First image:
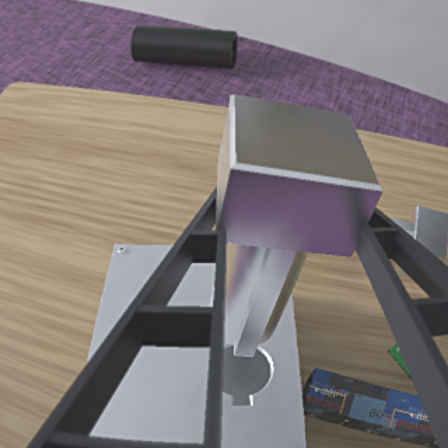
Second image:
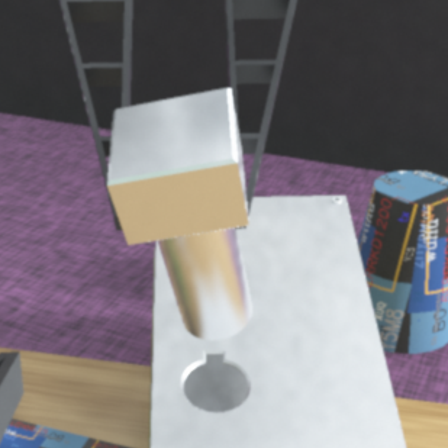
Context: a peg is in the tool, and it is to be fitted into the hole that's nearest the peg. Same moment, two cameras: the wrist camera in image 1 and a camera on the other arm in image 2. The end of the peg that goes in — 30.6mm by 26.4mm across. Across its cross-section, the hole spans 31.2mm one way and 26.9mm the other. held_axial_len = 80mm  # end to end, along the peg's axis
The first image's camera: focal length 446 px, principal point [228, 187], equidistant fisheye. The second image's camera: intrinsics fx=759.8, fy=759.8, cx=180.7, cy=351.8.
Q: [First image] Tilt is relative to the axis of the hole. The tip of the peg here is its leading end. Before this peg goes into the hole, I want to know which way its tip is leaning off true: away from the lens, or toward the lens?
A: Toward the lens

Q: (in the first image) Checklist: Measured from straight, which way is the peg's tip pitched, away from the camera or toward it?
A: The tip is pitched 2° toward the camera.

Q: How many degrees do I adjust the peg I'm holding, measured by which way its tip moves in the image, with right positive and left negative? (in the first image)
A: 11°

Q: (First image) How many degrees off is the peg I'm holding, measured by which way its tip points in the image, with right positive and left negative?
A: -11°

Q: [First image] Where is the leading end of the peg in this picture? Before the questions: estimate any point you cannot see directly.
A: [242, 318]

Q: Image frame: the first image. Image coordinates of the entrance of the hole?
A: [241, 368]

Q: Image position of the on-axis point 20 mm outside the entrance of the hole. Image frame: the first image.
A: [241, 346]

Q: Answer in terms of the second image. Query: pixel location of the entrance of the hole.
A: [215, 384]

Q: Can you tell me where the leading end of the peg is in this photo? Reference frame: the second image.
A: [217, 314]

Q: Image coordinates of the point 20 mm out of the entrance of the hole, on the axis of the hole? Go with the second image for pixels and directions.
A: [216, 352]

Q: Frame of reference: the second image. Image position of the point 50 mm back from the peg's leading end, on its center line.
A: [191, 211]

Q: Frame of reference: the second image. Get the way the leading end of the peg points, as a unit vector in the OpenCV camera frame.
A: [0.20, 0.62, 0.76]

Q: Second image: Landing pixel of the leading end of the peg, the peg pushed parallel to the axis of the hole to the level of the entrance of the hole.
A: [215, 384]

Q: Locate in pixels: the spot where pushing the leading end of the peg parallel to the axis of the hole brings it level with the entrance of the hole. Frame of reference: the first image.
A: [241, 368]

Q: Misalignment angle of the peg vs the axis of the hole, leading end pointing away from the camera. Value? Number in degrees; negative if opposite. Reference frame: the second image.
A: +2

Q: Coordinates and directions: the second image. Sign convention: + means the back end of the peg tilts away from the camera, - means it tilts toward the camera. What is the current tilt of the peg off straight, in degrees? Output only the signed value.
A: -2
